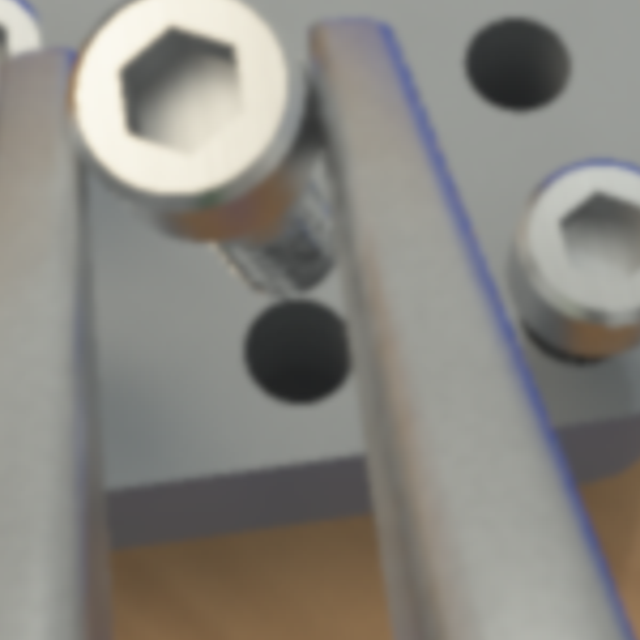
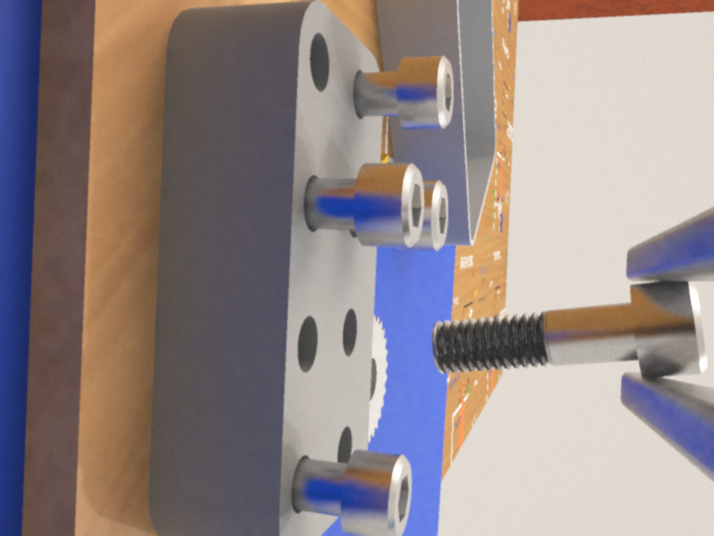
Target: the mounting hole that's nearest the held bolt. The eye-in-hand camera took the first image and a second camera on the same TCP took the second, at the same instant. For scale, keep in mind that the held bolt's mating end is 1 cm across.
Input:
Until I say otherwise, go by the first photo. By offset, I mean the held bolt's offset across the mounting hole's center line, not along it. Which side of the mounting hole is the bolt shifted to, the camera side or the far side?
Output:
The far side, 1.6 mm.
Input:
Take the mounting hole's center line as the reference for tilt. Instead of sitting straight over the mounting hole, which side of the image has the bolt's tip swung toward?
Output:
Right
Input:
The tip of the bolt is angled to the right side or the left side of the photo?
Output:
It is angled to the right side.
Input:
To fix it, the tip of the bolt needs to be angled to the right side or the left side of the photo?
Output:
It needs to be angled to the left side.
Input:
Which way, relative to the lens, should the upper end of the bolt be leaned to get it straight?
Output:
Away from the lens
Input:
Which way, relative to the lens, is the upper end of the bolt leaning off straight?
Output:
Toward the lens
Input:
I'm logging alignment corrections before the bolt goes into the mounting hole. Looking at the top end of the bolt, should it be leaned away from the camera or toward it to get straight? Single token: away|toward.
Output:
away
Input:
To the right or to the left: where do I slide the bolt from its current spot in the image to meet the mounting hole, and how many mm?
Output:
To the right, 1.4 mm
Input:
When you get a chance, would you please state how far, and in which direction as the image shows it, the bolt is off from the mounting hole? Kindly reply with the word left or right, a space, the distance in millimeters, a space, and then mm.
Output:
left 1.4 mm
